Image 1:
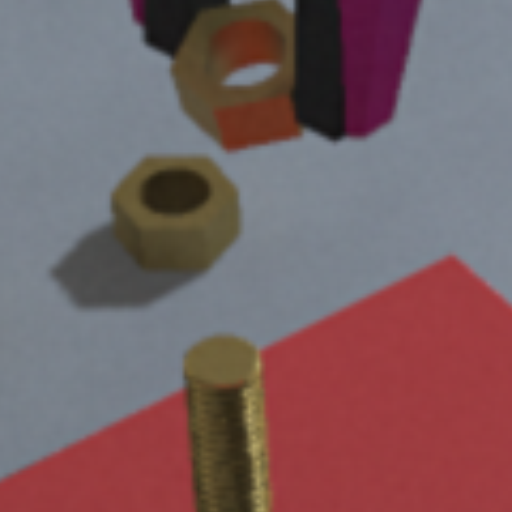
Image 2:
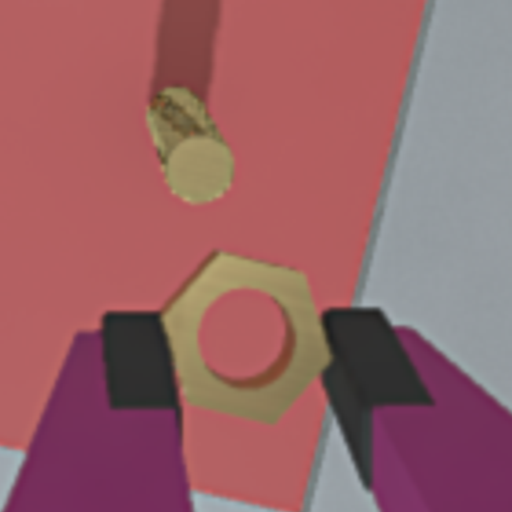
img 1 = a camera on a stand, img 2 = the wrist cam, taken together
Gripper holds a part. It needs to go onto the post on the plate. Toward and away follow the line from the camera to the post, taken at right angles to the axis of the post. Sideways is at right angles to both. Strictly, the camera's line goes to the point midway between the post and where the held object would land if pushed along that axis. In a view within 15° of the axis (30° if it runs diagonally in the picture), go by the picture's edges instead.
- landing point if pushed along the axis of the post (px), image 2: (206, 242)
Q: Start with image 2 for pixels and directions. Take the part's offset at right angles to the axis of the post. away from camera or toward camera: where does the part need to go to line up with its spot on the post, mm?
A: toward camera, 7.9 mm
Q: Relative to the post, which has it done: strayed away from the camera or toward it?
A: away
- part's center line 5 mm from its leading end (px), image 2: (244, 336)
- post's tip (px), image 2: (199, 168)
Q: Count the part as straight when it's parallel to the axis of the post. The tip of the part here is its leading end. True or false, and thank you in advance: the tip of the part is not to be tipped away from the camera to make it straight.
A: True
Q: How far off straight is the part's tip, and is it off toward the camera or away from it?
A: 12°, away from the camera
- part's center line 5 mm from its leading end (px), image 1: (247, 64)
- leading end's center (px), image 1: (257, 97)
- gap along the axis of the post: 28.0 mm
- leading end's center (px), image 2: (238, 329)
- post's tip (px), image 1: (222, 359)
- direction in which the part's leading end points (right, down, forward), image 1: [0.17, 0.60, 0.78]
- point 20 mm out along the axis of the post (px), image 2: (220, 216)
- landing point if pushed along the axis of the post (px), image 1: (271, 313)
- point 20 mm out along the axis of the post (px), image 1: (211, 206)
